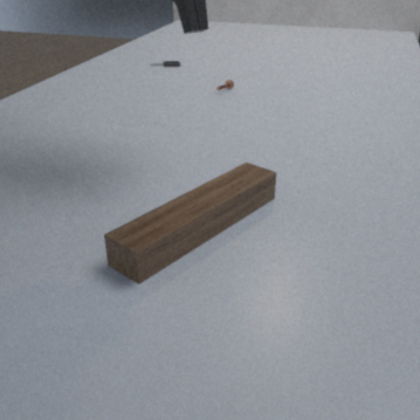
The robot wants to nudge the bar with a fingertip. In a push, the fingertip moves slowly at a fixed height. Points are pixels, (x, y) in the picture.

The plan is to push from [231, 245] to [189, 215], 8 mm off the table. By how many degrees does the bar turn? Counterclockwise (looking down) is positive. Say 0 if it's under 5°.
-16
